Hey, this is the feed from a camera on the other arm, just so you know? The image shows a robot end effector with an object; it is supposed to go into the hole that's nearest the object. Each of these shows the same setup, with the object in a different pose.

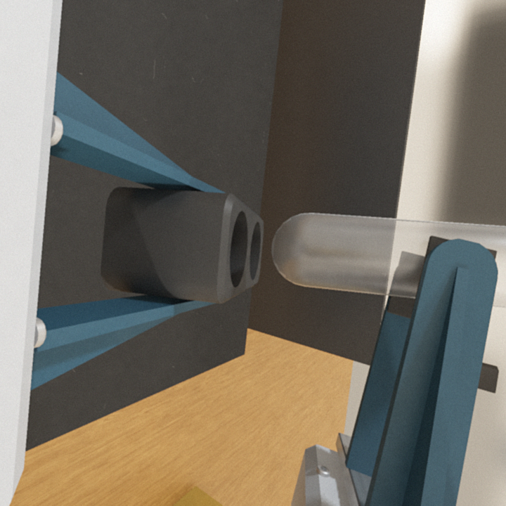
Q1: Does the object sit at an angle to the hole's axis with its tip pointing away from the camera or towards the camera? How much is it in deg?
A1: 0°

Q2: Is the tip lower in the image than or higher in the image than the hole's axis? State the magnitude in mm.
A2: higher, 2 mm

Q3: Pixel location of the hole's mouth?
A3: (239, 249)

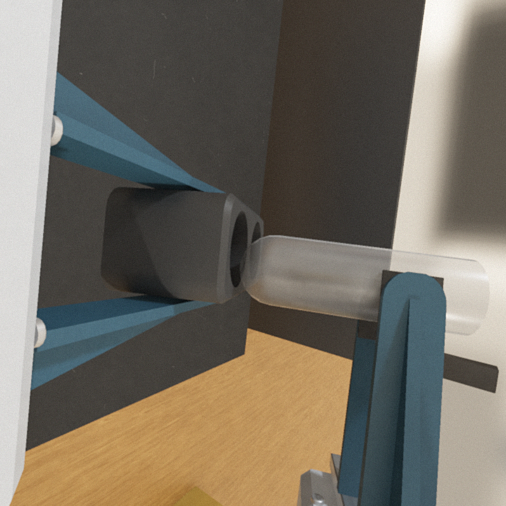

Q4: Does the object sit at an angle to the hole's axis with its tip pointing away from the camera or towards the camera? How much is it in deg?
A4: towards, 1°

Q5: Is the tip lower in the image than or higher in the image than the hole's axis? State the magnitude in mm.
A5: lower, 6 mm

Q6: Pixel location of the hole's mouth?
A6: (239, 249)

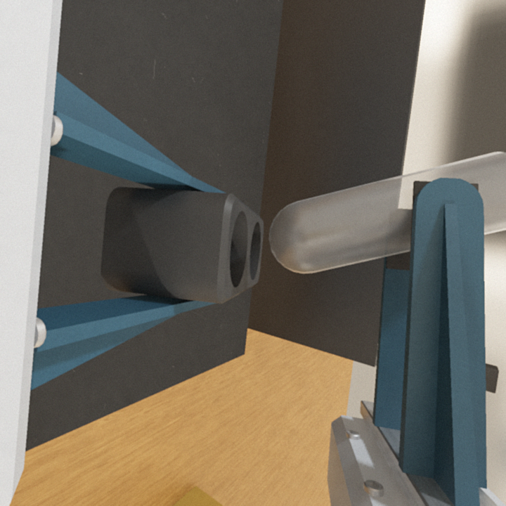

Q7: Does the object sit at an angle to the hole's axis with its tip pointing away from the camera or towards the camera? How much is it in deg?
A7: towards, 4°

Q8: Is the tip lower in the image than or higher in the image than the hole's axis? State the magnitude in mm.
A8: higher, 2 mm

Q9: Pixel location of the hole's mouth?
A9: (239, 249)

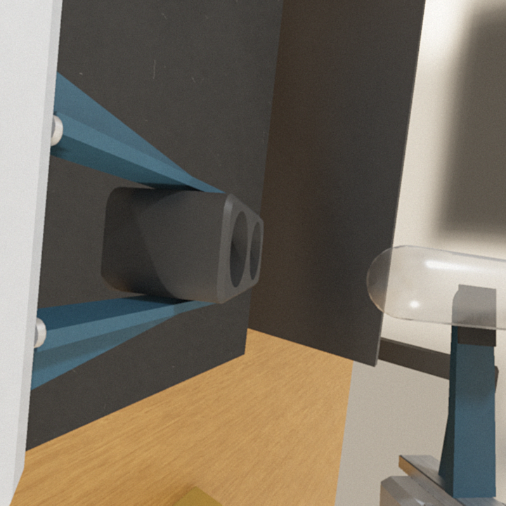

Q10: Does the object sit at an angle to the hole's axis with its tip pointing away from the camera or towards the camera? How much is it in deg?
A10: towards, 20°

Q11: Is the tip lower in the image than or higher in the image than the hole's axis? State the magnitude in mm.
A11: lower, 6 mm

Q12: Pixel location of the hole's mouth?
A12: (239, 249)

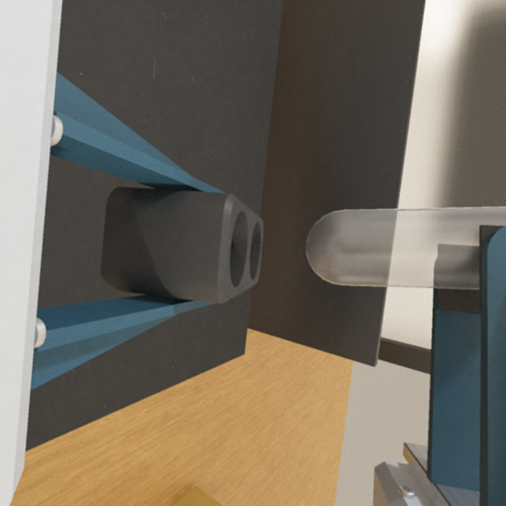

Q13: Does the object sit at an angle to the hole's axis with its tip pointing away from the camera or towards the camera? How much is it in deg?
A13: away, 3°

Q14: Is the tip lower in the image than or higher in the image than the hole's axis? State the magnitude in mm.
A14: higher, 3 mm

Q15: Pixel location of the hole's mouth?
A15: (239, 249)

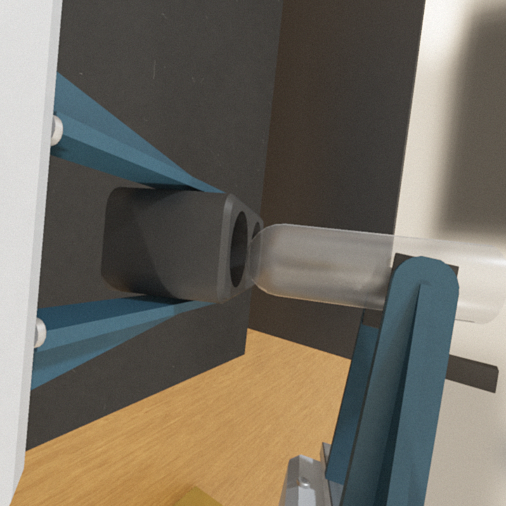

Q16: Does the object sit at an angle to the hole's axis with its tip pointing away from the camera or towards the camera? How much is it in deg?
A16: towards, 1°

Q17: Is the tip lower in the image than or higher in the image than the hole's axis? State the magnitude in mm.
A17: lower, 2 mm

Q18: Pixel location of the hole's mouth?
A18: (239, 249)

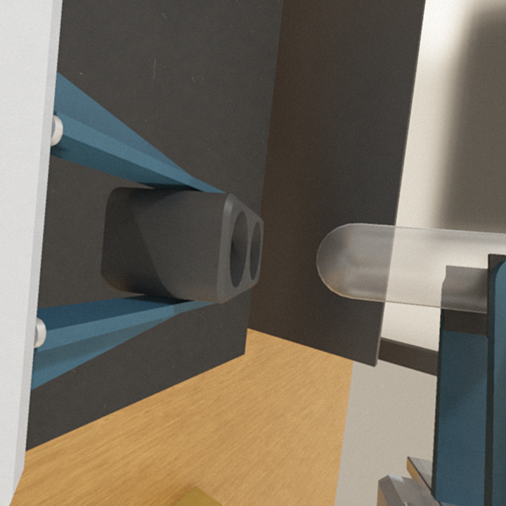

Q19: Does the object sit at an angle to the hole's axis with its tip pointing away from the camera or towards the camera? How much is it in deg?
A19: 0°

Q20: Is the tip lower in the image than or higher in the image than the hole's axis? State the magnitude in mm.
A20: 0 mm

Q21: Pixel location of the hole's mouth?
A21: (239, 249)
